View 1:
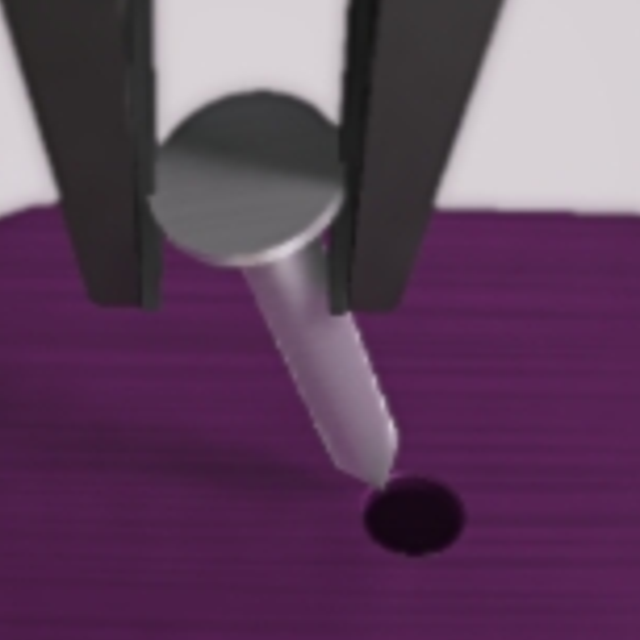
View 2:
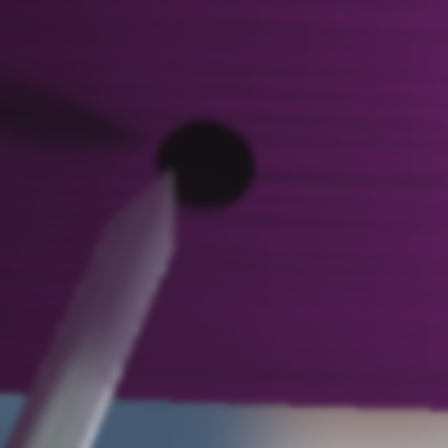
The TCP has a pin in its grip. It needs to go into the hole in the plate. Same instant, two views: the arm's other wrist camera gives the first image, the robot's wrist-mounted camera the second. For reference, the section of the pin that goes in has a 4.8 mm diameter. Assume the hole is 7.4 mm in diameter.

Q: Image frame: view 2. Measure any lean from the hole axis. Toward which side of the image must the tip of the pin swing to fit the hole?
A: Left
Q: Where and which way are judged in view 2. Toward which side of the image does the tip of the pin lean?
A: Right
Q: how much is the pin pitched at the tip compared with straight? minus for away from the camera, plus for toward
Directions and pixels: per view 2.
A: +13°
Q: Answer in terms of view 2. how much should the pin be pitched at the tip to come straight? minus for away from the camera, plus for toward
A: -13°
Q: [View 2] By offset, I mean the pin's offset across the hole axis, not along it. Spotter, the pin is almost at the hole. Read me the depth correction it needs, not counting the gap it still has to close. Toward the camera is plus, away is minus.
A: -1 mm
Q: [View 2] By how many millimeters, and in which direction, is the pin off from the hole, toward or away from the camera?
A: 1 mm toward the camera
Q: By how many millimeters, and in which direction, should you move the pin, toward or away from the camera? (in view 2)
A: 1 mm away from the camera
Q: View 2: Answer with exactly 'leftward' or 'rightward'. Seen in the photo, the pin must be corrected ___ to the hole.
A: rightward
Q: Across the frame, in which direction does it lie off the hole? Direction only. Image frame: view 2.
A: left
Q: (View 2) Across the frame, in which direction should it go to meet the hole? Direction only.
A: right
